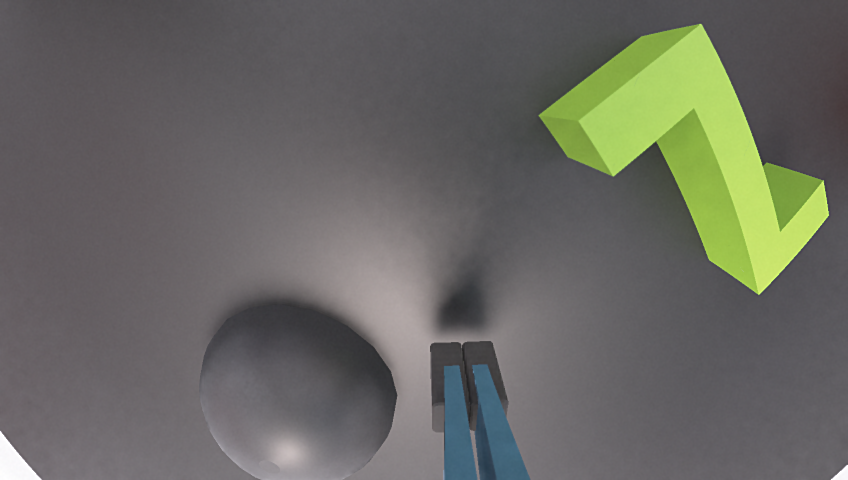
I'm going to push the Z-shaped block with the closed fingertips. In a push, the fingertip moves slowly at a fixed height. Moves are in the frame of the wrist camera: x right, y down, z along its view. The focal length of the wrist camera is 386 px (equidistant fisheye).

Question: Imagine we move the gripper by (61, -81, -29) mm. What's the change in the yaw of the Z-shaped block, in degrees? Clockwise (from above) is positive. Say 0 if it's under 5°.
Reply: 30

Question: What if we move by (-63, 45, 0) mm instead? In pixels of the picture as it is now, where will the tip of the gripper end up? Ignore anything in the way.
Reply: (270, 470)
